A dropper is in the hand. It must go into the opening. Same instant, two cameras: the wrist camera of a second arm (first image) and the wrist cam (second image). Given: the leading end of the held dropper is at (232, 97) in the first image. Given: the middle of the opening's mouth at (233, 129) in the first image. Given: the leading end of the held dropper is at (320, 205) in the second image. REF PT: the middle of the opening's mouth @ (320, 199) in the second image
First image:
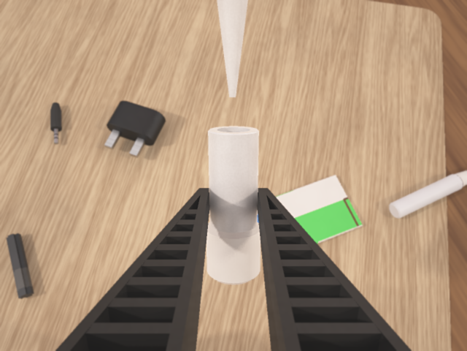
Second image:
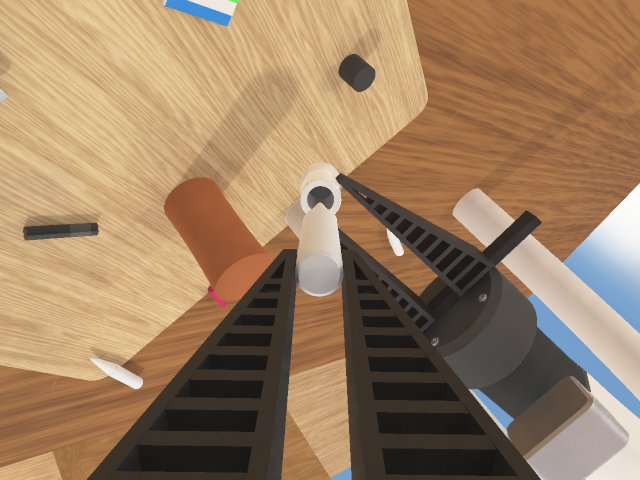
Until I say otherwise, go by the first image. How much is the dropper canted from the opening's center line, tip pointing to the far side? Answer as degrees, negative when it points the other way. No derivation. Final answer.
0

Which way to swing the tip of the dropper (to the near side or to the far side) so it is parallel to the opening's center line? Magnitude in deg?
0°

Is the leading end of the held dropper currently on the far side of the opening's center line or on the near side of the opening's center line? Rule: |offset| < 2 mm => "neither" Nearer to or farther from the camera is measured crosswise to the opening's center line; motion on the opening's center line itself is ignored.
neither
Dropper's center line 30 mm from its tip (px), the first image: (232, 7)
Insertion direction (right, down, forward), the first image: [0.00, 0.96, 0.27]
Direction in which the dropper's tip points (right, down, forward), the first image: [0.00, 0.96, 0.27]
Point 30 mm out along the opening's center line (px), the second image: (320, 212)
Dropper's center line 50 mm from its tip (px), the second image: (319, 232)
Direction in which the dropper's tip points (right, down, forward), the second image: [0.00, -0.25, 0.97]
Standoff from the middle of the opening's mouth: 11.9 mm
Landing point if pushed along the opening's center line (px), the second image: (320, 200)
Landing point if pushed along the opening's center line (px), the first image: (232, 129)
